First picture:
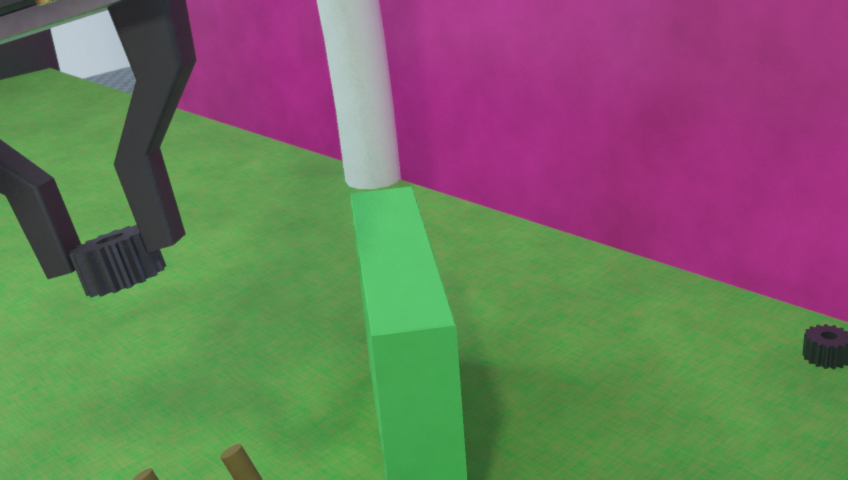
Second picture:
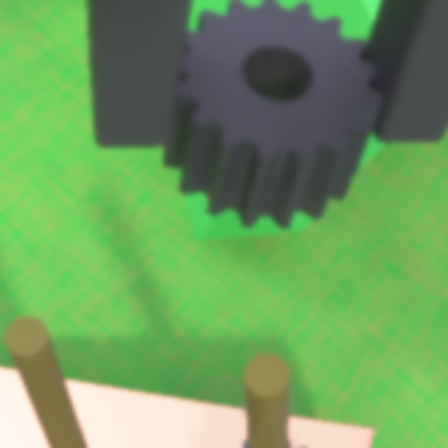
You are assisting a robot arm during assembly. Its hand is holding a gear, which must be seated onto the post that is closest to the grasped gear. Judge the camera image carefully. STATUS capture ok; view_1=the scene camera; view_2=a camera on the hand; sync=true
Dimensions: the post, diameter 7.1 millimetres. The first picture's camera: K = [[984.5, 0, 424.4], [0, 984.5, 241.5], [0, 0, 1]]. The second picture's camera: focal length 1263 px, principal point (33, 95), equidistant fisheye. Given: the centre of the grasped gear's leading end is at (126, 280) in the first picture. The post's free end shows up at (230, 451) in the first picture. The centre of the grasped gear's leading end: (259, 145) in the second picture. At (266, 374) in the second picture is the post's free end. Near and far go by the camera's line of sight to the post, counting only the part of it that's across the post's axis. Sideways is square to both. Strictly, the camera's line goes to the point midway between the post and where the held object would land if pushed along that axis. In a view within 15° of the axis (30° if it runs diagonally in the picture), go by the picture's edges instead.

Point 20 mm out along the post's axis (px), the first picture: (195, 394)
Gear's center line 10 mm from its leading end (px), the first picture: (113, 247)
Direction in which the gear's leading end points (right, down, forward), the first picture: [0.29, 0.92, 0.26]
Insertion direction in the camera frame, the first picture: [0.46, 0.86, 0.23]
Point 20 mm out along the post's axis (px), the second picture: (265, 312)
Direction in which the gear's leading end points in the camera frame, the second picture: [-0.02, 0.63, 0.77]
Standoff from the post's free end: 58.5 mm
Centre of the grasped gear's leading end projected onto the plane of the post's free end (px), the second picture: (266, 369)
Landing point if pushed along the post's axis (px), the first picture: (231, 449)
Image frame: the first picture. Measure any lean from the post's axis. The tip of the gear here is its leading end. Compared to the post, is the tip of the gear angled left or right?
Left.
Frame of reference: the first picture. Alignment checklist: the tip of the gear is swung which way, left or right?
left
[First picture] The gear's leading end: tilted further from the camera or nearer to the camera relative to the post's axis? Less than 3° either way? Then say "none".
Further
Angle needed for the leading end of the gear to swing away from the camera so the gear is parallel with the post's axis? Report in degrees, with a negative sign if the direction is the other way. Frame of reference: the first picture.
-5
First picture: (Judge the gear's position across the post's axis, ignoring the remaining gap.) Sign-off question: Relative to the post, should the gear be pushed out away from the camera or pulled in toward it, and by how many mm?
In toward the camera, 0.8 mm
